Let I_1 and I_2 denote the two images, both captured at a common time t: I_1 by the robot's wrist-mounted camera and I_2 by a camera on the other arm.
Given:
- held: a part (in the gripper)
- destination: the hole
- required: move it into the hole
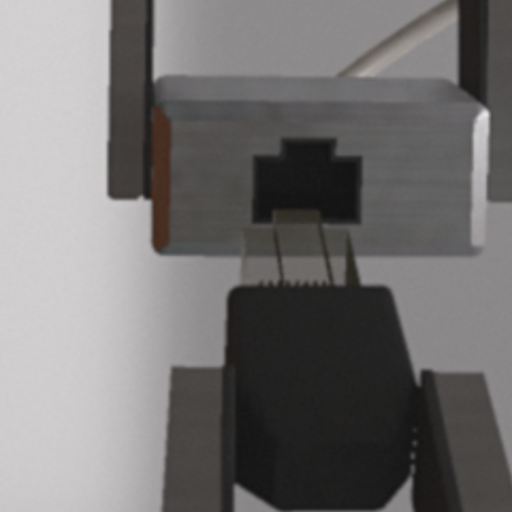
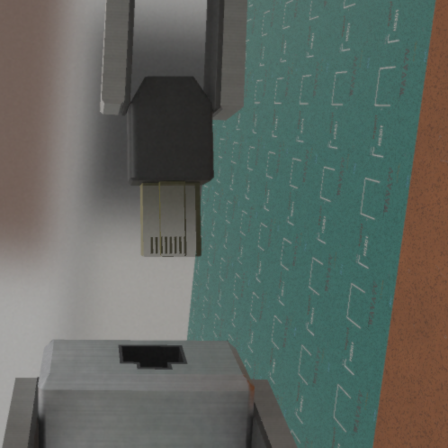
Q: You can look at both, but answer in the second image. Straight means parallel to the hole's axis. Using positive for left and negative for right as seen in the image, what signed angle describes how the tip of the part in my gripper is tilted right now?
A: -2°

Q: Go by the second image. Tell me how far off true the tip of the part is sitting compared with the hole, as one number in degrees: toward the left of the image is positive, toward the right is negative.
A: -2°

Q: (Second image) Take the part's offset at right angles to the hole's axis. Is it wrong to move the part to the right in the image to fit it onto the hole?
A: Yes

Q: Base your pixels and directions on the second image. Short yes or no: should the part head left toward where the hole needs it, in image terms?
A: Yes

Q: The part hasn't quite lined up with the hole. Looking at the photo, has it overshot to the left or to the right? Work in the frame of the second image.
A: It has overshot to the right.

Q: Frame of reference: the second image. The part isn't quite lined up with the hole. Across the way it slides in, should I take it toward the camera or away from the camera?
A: toward

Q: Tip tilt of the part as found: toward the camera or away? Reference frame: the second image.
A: As found, the tip is tilted 17° toward the camera.
